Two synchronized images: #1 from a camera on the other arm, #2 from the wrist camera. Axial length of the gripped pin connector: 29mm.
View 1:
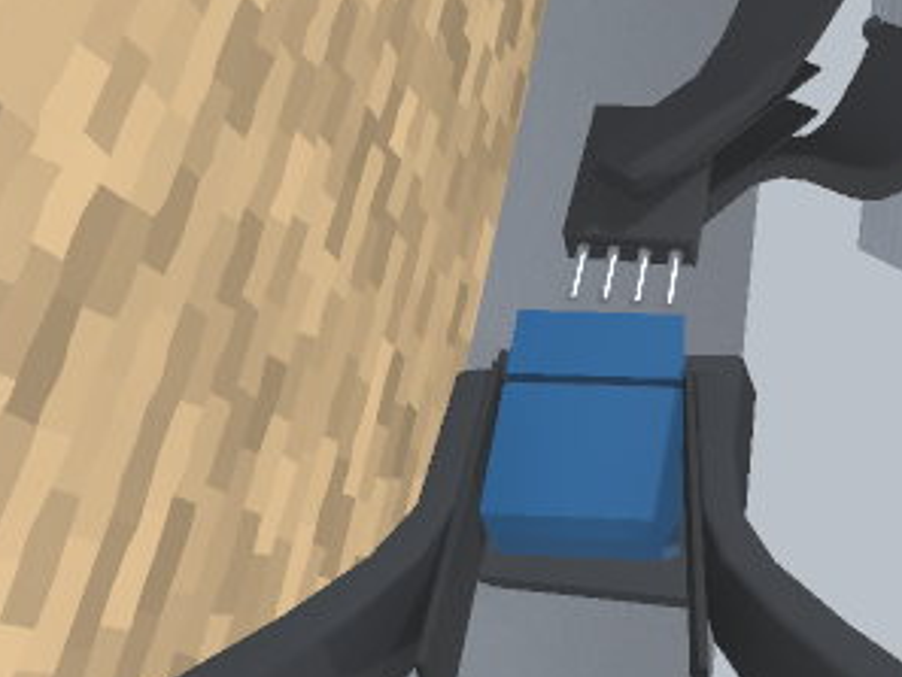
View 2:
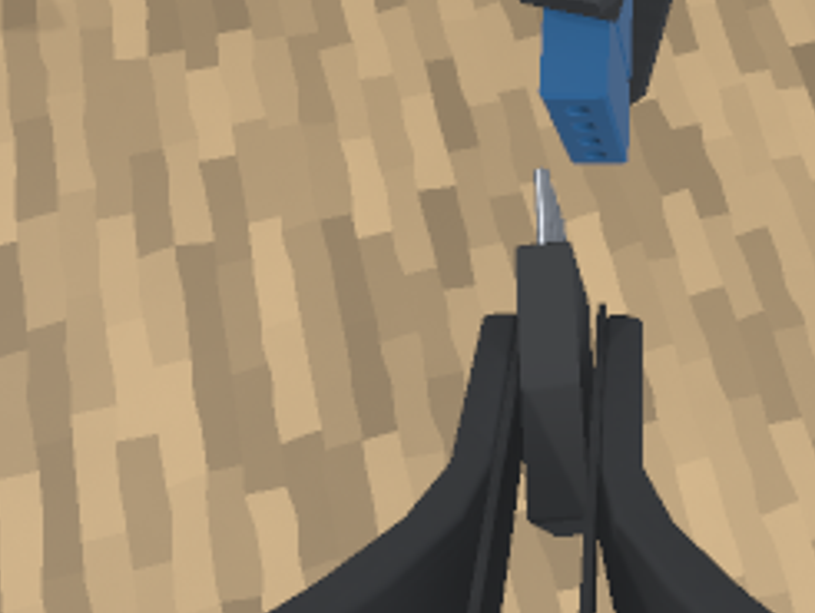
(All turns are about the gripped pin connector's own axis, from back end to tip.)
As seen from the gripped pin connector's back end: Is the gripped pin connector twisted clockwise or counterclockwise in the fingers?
counterclockwise
